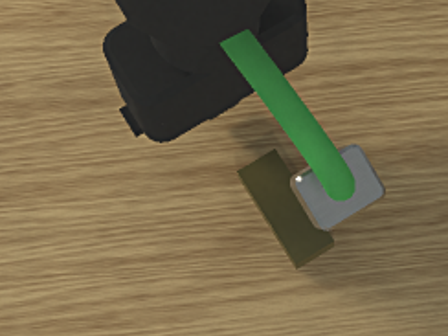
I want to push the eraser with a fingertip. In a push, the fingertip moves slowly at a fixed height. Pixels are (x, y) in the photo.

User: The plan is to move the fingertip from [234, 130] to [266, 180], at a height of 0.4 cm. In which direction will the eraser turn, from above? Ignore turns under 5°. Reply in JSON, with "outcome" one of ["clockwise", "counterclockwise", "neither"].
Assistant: {"outcome": "neither"}
